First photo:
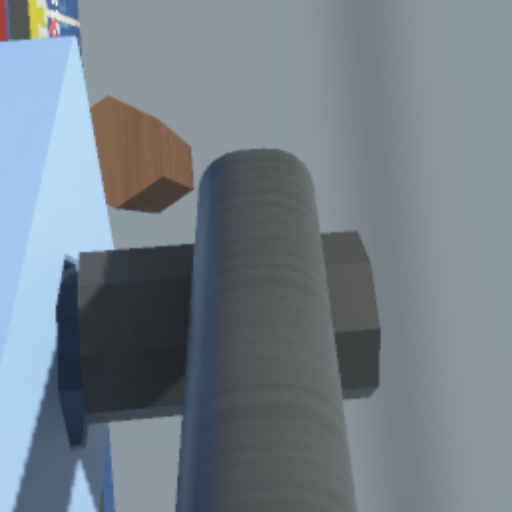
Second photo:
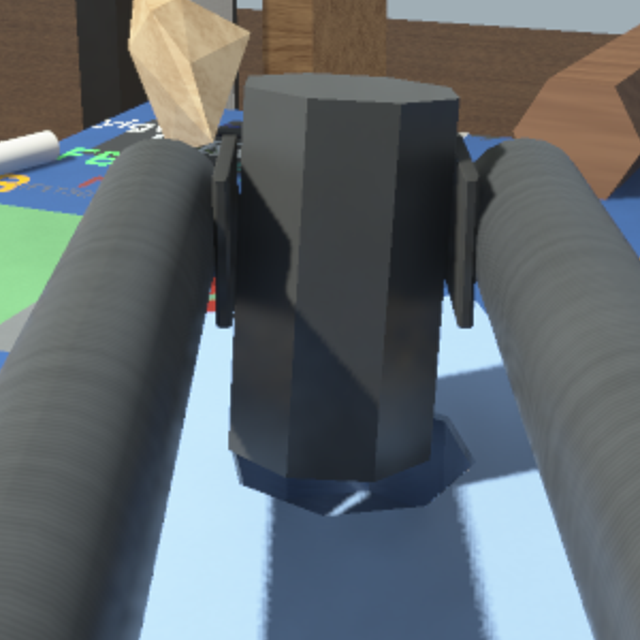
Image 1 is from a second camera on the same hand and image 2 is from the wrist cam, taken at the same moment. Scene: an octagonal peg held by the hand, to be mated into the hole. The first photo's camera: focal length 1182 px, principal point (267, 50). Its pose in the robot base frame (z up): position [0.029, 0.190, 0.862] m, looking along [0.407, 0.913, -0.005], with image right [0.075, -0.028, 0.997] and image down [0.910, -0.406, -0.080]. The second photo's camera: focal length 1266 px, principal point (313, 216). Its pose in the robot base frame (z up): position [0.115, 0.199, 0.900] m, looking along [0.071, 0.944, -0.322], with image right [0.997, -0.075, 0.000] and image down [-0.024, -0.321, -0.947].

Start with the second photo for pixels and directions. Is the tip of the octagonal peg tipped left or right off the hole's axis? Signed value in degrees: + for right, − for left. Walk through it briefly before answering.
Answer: Tip at (328, 438)
30 mm back along its center line: (346, 162)
If it were straight, that would be at (329, 168)
The difference has a component of 16.3 px right
At about 9.97 px/mm, that's 16.3 / 9.97 = 1.6 mm
Its back end leans asin(1.6 / 30) = 3° that way, so its tip points left
Answer: -3
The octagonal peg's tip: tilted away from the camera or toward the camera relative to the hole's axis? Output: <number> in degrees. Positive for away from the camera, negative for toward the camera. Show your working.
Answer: If it were straight, the octagonal peg would be seen about 61° from end-on
It's seen about 67° from end-on
Its back end leans 67 - 61 = 6° away from the camera, so its tip points toward the camera
Answer: -6
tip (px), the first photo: (84, 338)
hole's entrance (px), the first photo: (75, 351)
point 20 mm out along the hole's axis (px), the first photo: (224, 339)
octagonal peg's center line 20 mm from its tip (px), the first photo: (234, 325)
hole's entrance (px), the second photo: (349, 448)
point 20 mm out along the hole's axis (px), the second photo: (351, 275)
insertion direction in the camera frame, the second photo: [0.00, 0.95, 0.32]
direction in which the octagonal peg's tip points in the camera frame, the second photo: [-0.06, 0.97, 0.22]
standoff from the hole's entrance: 1.5 mm
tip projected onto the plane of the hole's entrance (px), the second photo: (328, 450)
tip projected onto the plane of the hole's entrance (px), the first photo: (72, 338)
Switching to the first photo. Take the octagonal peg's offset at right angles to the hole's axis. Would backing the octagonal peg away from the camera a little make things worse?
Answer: No
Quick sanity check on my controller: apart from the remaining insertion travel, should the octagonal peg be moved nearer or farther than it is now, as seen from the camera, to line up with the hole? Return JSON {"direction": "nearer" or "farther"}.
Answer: {"direction": "farther"}
